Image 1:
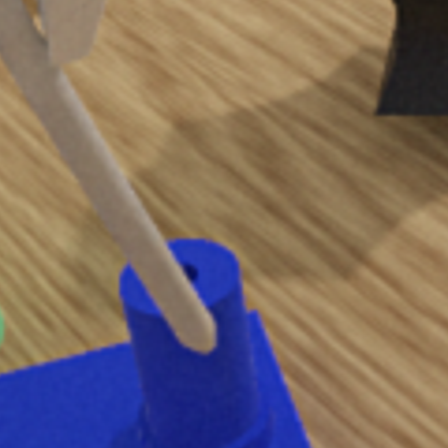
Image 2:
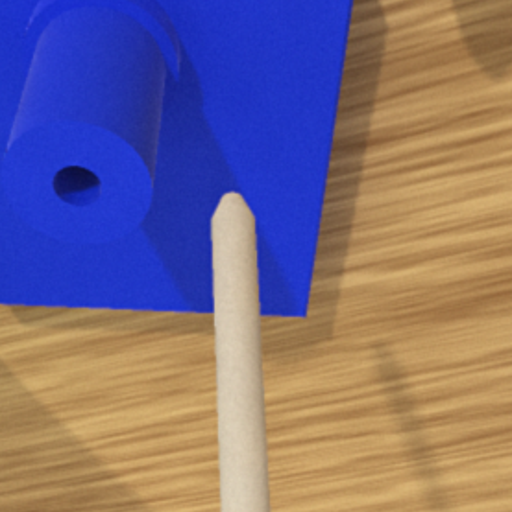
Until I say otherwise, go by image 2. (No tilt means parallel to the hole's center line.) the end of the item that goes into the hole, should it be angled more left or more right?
right
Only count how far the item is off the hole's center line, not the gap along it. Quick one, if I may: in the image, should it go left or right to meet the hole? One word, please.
left
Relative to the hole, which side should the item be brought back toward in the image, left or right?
Left
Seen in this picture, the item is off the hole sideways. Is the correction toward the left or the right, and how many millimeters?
Toward the left, 20 mm
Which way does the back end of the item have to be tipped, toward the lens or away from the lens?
Toward the lens
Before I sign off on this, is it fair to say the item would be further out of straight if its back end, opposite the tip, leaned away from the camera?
Yes
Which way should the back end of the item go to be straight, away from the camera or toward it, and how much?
Toward the camera, 16 degrees.
